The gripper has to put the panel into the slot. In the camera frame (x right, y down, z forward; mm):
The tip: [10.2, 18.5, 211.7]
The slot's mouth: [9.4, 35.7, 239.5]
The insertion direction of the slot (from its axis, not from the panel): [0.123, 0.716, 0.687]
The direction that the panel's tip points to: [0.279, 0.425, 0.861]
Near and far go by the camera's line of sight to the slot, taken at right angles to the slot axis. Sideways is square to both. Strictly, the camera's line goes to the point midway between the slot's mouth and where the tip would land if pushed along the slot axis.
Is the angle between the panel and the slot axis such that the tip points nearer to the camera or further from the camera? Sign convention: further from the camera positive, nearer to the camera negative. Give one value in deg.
19
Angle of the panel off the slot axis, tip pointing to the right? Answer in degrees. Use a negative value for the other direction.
11
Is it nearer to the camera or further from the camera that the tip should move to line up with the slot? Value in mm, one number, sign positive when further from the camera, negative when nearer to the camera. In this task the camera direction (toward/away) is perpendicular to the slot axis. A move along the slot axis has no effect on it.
9
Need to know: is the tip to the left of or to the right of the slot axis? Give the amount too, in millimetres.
4 mm right
